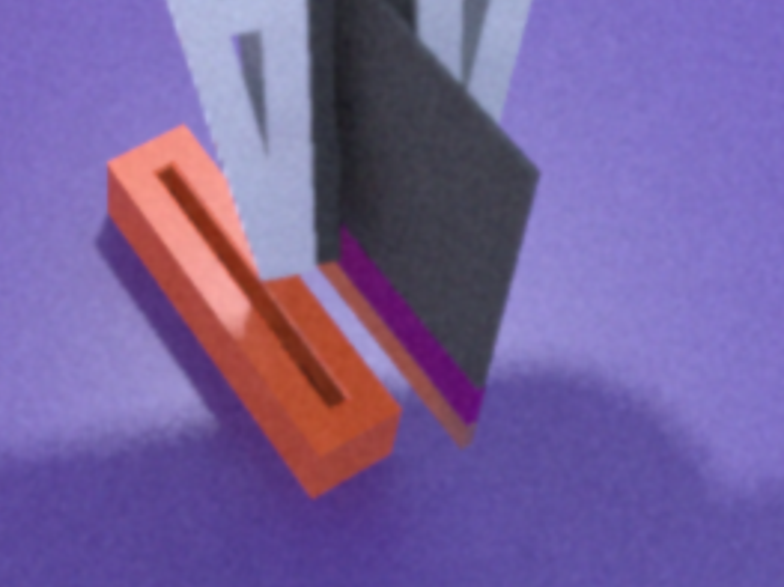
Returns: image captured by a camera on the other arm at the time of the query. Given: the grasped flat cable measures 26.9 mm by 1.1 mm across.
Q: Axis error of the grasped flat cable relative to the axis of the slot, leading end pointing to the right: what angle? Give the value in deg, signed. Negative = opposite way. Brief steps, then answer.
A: Leading end at (369, 325)
30 mm back along its center line: (402, 117)
If it were straight, that would be at (412, 120)
The difference has a component of 10.3 px to the left
At about 13.85 px/mm, that's 10.3 / 13.85 = 0.7 mm
Its back end leans asin(0.7 / 30) = 1° that way, so its leading end points to the right
Answer: +1
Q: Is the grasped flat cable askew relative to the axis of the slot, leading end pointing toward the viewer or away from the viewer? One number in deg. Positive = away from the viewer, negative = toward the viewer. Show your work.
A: If it were straight, the grasped flat cable would be seen about 30° from end-on
It's seen about 31° from end-on
Its back end leans 31 - 30 = 1° away from the viewer, so its leading end points toward the viewer
Answer: -1
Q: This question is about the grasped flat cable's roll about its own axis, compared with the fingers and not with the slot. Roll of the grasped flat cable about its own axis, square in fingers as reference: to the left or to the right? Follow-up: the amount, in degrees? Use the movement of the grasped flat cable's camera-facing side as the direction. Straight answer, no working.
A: 19° right
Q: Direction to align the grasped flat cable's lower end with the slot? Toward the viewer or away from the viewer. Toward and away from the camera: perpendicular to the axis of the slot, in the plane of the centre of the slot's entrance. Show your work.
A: Leading end at (369, 325), slot at (248, 280)
Gap along the axis ≈ 1.5 mm
Pushed straight in, it lands at (368, 333)
Its miss has a component of 33.1 px toward the viewer
Scale that way ≈ 10.0 px/mm
Offset = 33.1 / 10.0 = 3.3 mm
Answer: Away
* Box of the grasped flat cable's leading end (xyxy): [276, 211, 471, 449]
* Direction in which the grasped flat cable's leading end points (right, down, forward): [0.02, 0.61, 0.79]
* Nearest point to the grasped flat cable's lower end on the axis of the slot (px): (248, 271)
